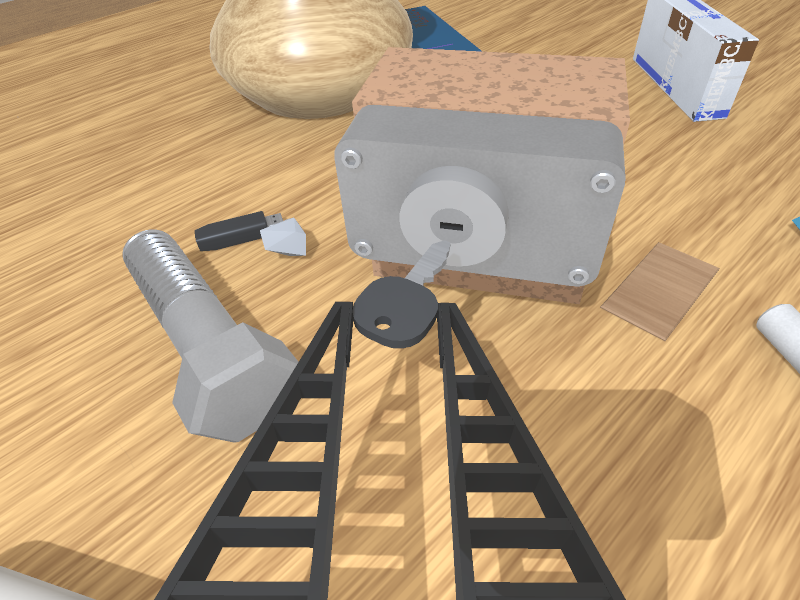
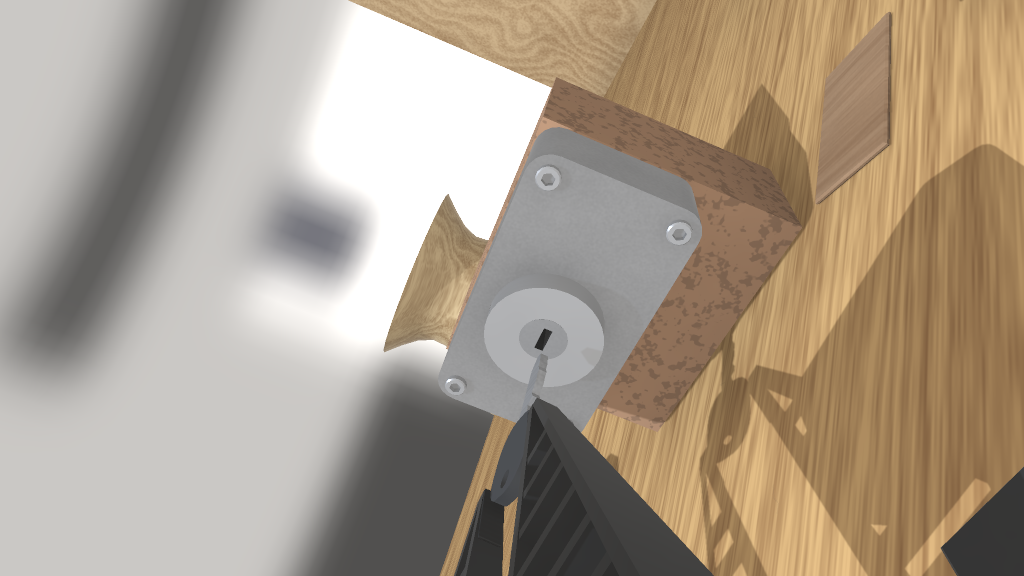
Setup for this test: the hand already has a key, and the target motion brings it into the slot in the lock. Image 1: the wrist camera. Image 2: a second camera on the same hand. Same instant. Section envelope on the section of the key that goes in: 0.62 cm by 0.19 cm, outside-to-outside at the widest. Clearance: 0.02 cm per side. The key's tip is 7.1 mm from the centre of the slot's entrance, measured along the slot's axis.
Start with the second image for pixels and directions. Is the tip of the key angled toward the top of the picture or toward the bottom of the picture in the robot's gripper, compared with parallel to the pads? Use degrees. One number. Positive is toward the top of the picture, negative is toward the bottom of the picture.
30

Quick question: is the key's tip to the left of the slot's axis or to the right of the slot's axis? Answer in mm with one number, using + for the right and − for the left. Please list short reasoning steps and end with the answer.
Tip at (542, 356), slot at (543, 339)
Gap along the axis ≈ 7.1 mm
Pushed straight in, it lands at (545, 339)
Its miss has a component of 2.3 px to the right
Scale that way ≈ 4.04 px/mm
Offset = 2.3 / 4.04 = 0.6 mm
Final answer: 0.6

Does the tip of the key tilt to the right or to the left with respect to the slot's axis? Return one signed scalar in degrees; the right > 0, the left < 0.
4

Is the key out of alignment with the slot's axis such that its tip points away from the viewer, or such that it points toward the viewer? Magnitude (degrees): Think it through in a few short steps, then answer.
If it were straight, the key would be seen about 37° from end-on
It's seen about 52° from end-on
Its back end leans 52 - 37 = 15° away from the viewer, so its tip points toward the viewer
Final answer: 15° toward

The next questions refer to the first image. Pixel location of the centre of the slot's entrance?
(451, 226)

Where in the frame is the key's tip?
(447, 244)

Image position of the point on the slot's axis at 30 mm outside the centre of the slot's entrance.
(428, 303)

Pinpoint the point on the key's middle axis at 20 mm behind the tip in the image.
(410, 291)

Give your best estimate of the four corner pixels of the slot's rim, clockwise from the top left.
(439, 221), (463, 224), (462, 230), (439, 228)

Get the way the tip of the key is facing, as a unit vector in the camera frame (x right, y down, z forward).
[0.50, -0.64, 0.58]

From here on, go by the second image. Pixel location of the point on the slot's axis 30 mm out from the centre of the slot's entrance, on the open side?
(529, 421)

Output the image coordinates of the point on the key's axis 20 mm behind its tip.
(524, 427)

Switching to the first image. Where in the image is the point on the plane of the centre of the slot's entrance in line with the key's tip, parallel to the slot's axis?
(452, 227)

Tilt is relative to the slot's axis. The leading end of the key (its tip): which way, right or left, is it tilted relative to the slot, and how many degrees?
Right, 16°

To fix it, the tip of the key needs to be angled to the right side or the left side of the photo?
It needs to be angled to the left side.
